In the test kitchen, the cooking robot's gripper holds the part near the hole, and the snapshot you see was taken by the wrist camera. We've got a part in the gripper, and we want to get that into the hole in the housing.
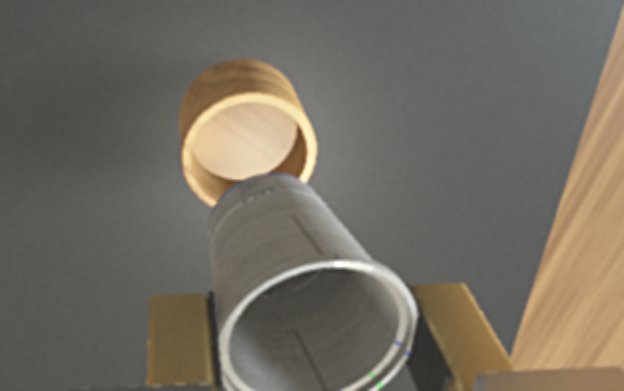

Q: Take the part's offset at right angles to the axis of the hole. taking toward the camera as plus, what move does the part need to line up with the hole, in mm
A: +6.4 mm

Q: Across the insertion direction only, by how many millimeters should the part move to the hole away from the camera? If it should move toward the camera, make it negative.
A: -6.4 mm

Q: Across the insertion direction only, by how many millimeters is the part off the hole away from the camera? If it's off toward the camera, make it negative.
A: +6.4 mm

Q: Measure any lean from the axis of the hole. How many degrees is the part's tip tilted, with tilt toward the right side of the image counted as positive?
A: -6°

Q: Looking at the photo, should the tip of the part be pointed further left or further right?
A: It should be pointed further right.
